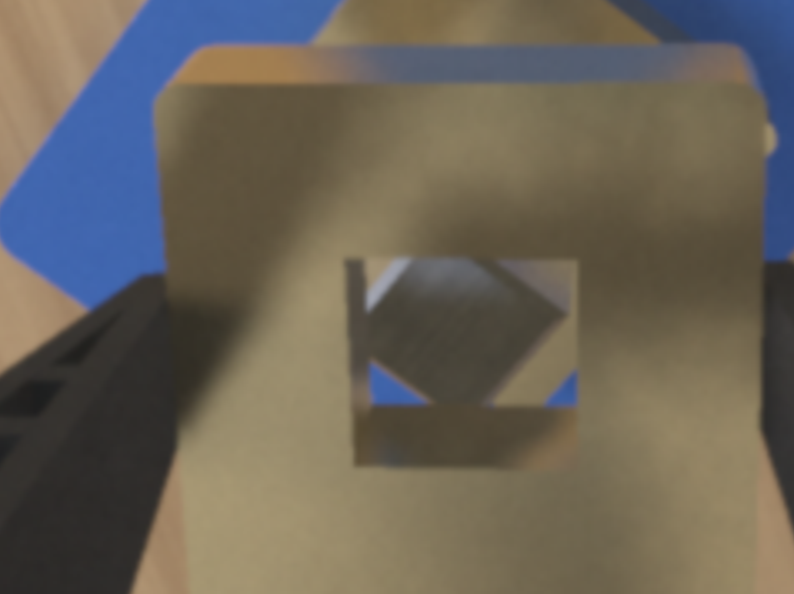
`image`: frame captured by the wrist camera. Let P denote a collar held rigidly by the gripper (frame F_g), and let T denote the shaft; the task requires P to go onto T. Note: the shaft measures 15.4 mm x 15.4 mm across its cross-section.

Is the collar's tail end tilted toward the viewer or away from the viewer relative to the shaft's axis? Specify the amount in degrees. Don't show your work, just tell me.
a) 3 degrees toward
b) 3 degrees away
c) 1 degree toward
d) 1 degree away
a
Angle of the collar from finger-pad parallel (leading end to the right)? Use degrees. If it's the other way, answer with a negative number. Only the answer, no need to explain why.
4
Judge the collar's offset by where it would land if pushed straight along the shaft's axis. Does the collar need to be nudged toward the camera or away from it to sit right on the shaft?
Away from it
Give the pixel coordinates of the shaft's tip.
[448, 330]
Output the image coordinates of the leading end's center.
[472, 307]
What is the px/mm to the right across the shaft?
11.1
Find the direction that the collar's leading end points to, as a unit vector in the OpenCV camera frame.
[0.07, -0.27, 0.96]
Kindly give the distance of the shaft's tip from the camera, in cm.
15.6 cm
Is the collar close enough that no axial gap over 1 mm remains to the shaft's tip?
No
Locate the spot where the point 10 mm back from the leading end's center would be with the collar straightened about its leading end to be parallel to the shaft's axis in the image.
[461, 364]
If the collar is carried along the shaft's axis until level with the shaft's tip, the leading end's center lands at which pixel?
[478, 279]
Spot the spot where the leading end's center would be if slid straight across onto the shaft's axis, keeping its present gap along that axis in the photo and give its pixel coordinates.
[442, 360]
